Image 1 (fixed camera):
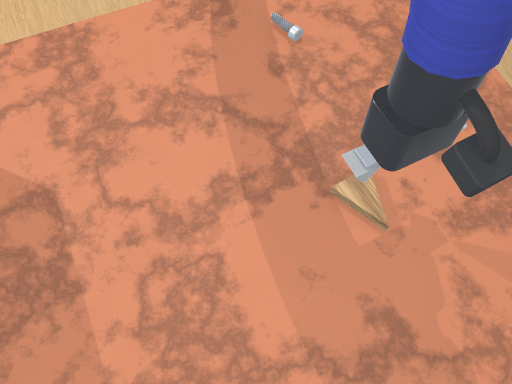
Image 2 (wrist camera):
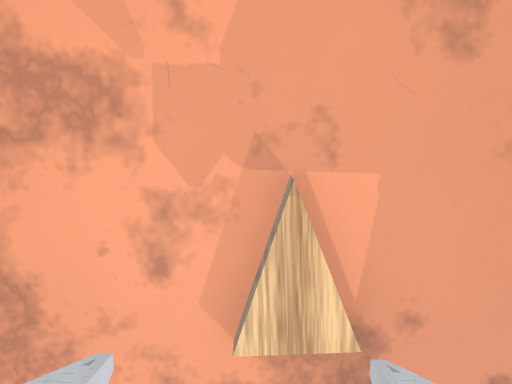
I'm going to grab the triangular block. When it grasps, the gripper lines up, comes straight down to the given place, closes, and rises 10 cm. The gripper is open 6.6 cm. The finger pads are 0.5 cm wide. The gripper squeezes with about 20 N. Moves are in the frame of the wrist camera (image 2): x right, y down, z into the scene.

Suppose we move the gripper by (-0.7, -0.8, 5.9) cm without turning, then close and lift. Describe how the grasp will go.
A finger hits the triangular block on the way in.

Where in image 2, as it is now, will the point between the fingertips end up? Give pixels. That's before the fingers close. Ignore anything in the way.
(230, 282)

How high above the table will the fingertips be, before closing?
0.4 cm

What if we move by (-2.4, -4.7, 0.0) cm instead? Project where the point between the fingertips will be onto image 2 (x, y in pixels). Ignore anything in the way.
(148, 182)

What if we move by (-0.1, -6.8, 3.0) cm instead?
(243, 120)
